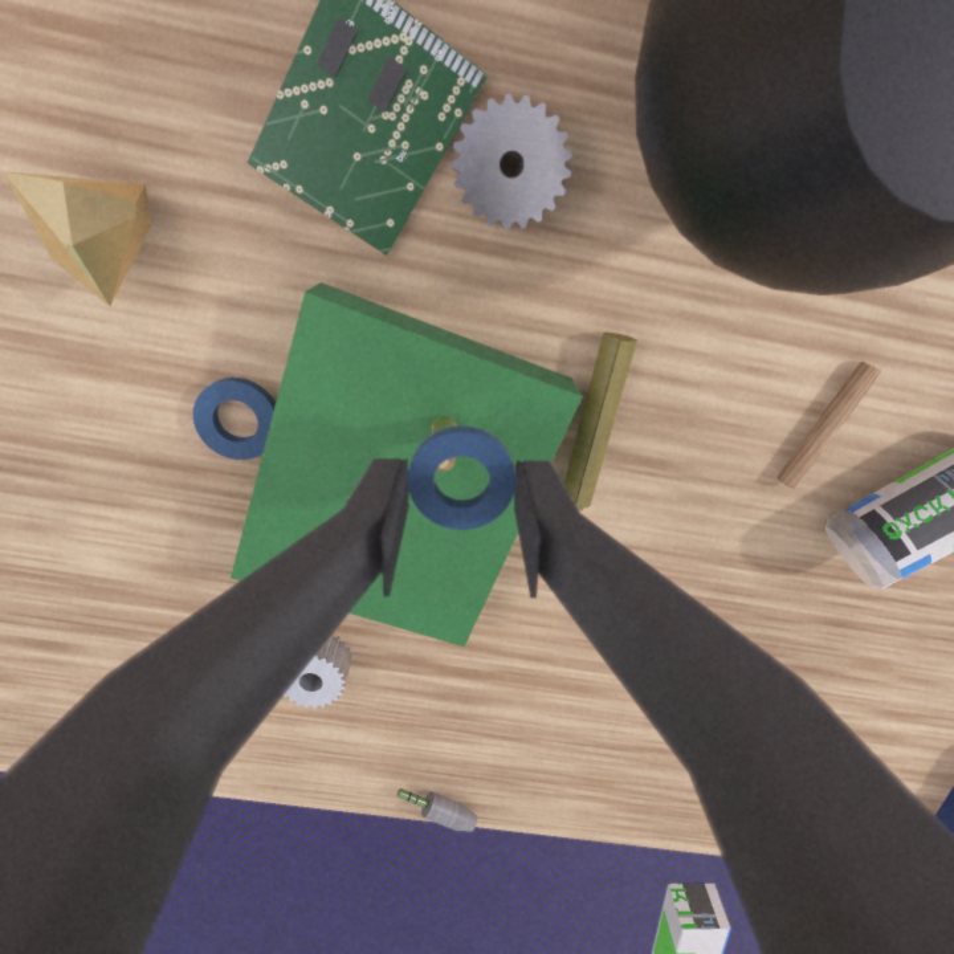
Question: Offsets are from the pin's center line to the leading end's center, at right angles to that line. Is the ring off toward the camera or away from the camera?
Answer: away from the camera

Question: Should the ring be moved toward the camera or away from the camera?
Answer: toward the camera

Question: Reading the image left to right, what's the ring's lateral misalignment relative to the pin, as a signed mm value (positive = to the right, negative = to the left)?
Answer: +5.2 mm

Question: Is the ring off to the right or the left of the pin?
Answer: It's off to the right.

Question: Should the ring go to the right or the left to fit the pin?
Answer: It should go to the left.
